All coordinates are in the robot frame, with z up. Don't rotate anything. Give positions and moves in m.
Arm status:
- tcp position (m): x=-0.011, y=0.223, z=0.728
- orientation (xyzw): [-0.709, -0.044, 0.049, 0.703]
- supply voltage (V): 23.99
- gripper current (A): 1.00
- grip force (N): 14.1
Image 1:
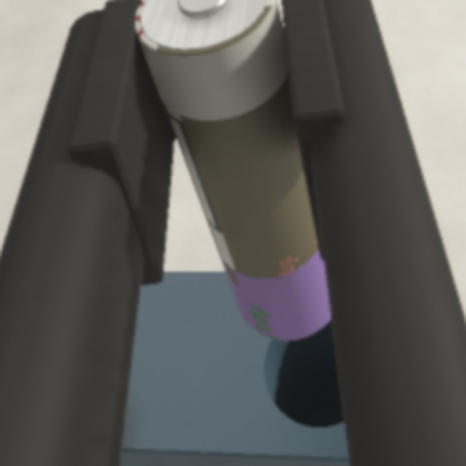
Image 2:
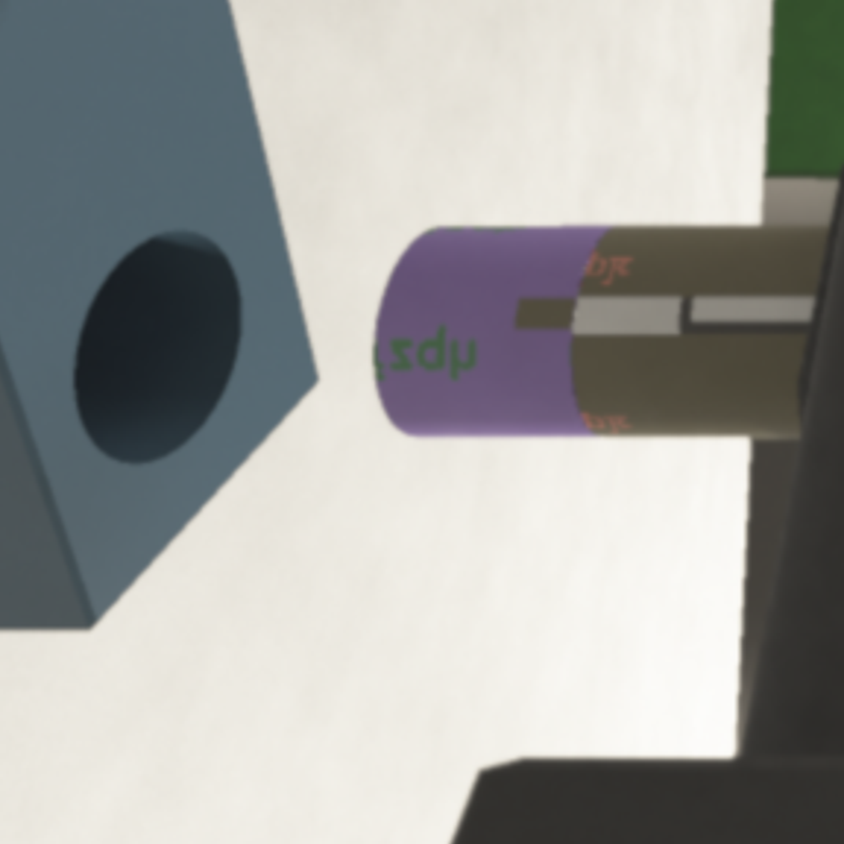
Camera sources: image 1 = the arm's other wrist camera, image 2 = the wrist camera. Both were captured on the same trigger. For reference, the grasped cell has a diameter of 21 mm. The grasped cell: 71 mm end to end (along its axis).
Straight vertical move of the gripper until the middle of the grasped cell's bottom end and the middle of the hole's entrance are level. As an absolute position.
x=-0.011, y=0.223, z=0.700

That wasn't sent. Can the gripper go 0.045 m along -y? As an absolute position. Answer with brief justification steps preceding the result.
Now at x=-0.011, y=0.223, z=0.728
Move by x=0.000, y=-0.045, z=0.000
x: -0.011 + 0.000 = -0.011
y: 0.223 - 0.045 = 0.178
z: 0.728 + 0.000 = 0.728
Answer: x=-0.011, y=0.178, z=0.728

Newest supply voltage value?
23.99 V
